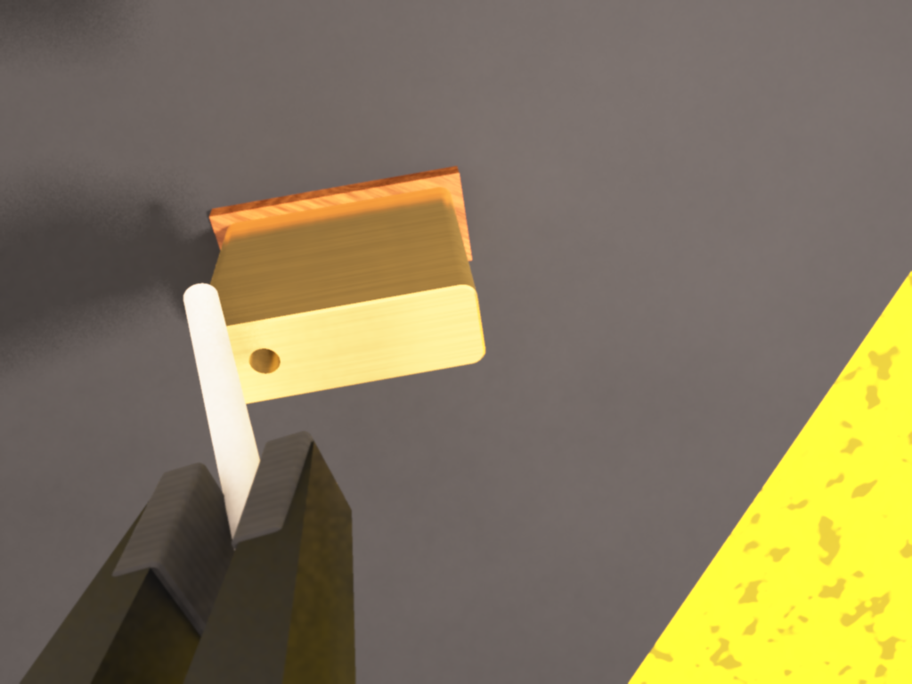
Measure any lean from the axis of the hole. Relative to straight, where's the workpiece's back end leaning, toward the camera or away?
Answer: It's leaning away from the camera.
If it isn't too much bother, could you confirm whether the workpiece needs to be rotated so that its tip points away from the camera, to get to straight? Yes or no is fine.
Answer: Yes
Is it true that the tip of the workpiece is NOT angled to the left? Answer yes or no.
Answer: no
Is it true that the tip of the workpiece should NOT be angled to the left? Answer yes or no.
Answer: yes
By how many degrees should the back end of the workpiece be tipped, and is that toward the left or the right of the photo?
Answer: 17.1°, toward the left.
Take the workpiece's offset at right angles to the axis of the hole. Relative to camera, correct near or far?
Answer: Far
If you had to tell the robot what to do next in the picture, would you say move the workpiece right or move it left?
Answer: I'd say move it right.
